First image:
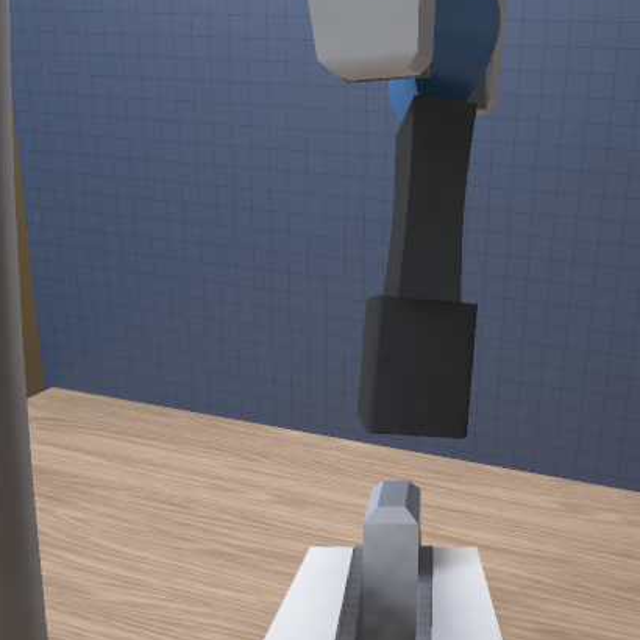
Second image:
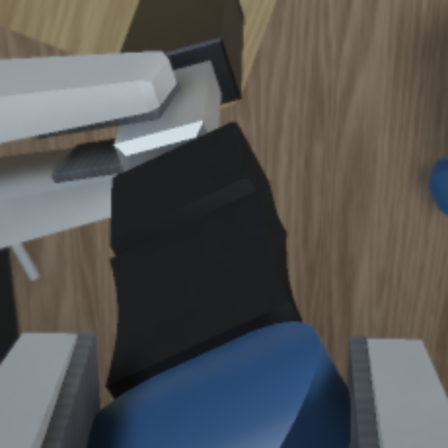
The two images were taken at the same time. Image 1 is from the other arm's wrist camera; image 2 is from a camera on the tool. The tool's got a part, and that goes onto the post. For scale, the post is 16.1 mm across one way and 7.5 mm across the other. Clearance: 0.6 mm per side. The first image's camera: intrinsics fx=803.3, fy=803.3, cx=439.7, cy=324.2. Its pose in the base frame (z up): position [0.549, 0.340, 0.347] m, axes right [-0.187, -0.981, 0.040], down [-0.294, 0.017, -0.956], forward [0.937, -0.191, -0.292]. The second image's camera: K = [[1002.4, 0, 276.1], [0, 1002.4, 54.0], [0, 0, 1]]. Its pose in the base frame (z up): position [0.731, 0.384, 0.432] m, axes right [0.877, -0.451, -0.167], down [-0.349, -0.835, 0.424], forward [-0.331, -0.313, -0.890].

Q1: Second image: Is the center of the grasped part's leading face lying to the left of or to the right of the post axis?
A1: Right

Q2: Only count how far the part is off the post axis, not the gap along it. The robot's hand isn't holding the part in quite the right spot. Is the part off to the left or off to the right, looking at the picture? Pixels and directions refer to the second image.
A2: It's off to the right.

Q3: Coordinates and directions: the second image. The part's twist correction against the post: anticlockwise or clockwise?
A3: The twist correction is clockwise.

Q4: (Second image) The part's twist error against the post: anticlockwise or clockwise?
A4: The twist error is anticlockwise.

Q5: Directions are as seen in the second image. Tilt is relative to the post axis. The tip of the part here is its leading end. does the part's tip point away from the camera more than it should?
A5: no

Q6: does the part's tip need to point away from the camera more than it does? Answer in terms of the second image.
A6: yes

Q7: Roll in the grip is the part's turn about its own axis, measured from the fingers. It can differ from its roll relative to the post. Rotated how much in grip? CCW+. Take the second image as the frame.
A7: +25°

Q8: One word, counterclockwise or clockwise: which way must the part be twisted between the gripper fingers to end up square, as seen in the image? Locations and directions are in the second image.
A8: clockwise
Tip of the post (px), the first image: (393, 492)
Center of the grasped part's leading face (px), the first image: (407, 425)
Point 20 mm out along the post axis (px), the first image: (392, 354)
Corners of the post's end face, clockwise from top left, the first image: (383, 480), (408, 480), (405, 506), (376, 506)
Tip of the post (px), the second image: (164, 156)
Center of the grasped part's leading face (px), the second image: (191, 181)
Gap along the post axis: 8.8 mm
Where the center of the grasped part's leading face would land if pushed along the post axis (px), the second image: (194, 158)
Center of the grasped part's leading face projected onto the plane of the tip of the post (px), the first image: (407, 483)
